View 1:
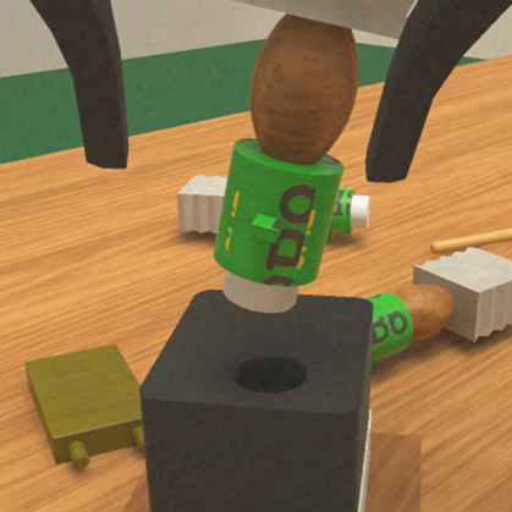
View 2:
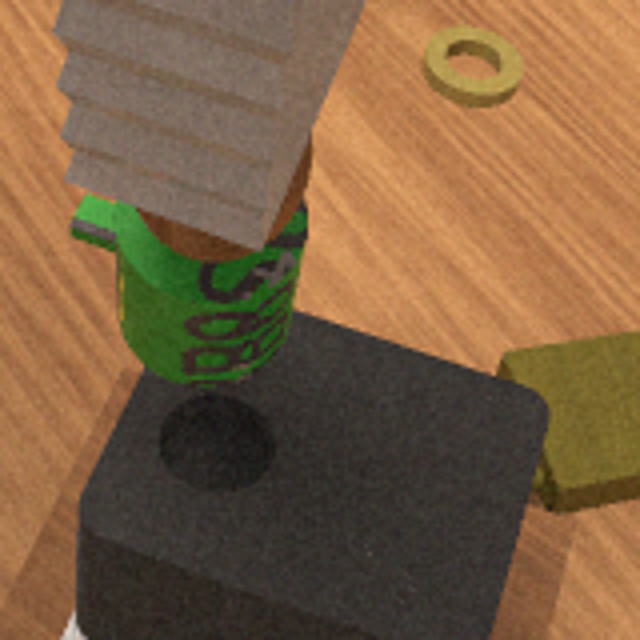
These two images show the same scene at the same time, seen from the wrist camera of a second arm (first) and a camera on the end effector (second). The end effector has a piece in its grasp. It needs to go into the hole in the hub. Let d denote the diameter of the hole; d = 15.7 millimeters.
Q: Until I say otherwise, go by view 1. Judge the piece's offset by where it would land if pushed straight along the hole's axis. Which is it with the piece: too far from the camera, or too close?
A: Too close to the camera, 4.0 mm.
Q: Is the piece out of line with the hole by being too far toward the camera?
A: Yes
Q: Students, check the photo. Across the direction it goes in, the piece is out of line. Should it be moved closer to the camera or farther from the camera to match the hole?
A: Farther
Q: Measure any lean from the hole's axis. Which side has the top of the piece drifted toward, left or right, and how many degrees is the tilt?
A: Right, 12°
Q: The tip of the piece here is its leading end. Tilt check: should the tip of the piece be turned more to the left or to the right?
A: right
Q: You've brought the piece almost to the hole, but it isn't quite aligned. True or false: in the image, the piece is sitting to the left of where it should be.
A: True
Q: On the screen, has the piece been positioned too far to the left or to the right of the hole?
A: It has been positioned too far to the left.
